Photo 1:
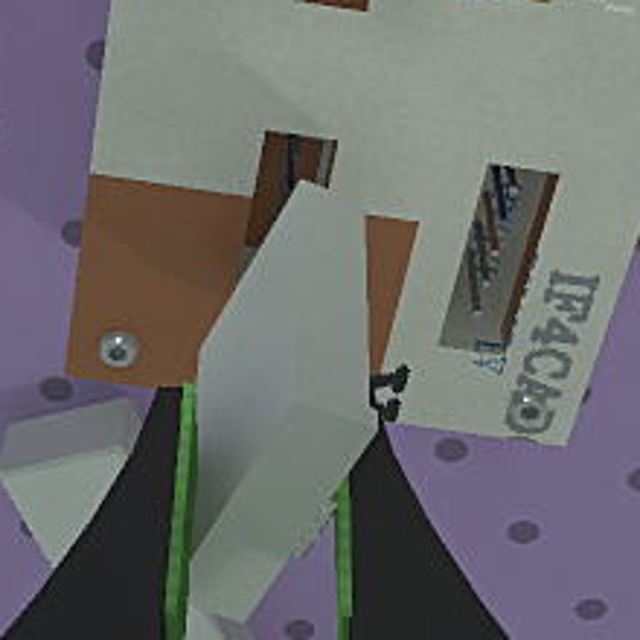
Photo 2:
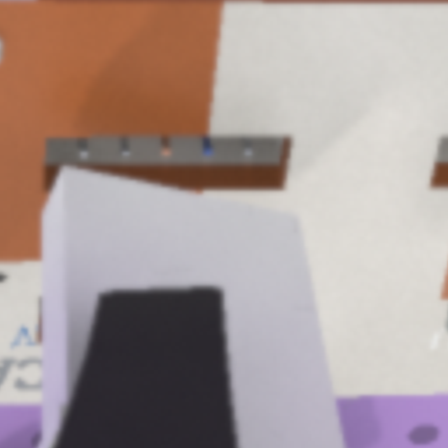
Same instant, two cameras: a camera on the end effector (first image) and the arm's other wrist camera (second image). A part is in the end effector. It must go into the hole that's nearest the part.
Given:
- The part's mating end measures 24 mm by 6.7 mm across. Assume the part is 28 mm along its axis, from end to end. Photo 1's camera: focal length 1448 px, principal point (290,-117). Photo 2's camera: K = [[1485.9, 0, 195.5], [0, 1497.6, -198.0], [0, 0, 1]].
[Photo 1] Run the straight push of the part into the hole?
Not yet. Twist the part 16 deg counterclockwise, as seen from its back end. Then guide it straight in.

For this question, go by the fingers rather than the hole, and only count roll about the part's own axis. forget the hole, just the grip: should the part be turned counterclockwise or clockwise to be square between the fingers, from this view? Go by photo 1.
counterclockwise

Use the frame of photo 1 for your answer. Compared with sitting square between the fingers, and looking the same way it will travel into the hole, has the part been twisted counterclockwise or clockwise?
clockwise
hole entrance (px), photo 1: (282,231)
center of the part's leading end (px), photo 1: (279,276)
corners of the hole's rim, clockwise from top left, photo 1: (265,129), (338,140), (297,325), (229,316)
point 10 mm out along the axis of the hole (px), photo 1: (279,299)
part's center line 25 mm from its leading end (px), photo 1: (269,483)
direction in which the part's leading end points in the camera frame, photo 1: [0.03, -0.45, 0.89]
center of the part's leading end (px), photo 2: (171,212)
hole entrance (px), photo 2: (167,164)
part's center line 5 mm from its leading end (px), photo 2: (175,253)
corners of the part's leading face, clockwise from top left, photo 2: (63,163), (298,212), (272,259), (41,213)
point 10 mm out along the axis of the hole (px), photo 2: (175,240)
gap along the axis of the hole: 7 mm
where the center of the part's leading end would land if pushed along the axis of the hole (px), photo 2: (166,163)
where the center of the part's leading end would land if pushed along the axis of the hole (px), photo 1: (282,232)
